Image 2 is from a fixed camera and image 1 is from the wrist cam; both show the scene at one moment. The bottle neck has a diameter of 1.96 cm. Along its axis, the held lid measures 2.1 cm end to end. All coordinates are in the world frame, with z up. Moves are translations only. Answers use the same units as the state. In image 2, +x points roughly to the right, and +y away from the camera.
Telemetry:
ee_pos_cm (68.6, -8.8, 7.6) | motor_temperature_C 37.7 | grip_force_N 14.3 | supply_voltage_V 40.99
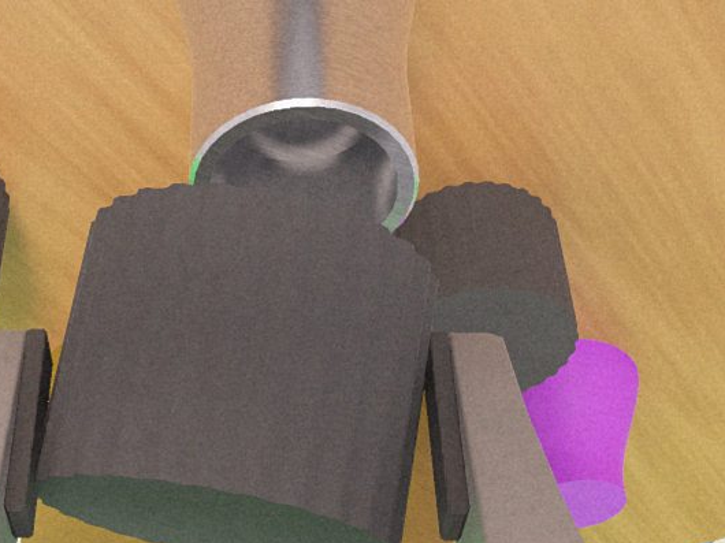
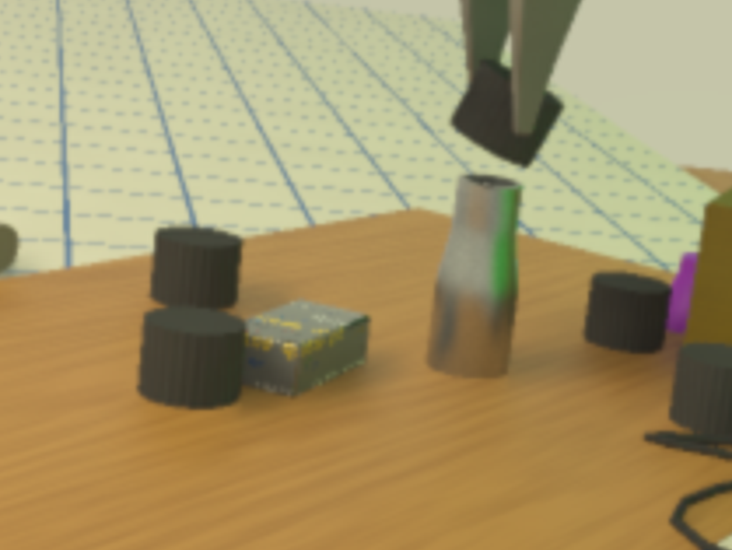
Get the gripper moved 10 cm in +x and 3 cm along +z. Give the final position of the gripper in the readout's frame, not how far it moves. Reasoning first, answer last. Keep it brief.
Now at (68.6, -8.8, 7.6)
Move by (10.0, 0.0, 3.0)
x: 68.6 + 10.0 = 78.6
y: -8.8 + 0.0 = -8.8
z: 7.6 + 3.0 = 10.6
Final answer: (78.6, -8.8, 10.6)
